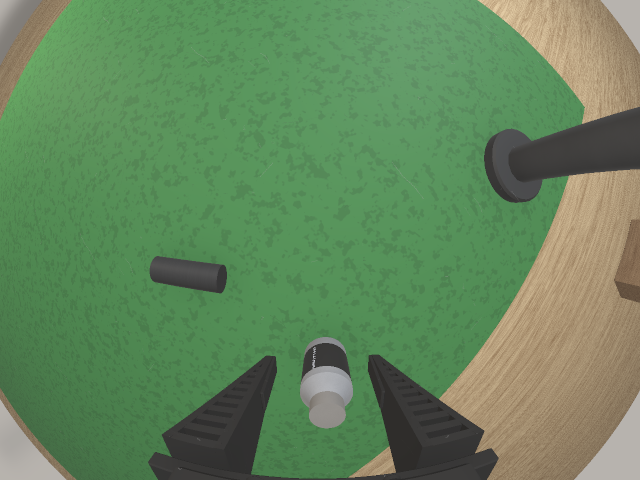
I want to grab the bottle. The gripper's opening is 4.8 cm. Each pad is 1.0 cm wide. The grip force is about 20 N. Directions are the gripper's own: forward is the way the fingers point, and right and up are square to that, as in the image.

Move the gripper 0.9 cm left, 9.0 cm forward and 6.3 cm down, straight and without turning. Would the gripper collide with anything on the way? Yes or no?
Yes

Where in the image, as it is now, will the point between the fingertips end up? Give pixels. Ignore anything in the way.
(312, 372)

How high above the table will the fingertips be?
4.9 cm
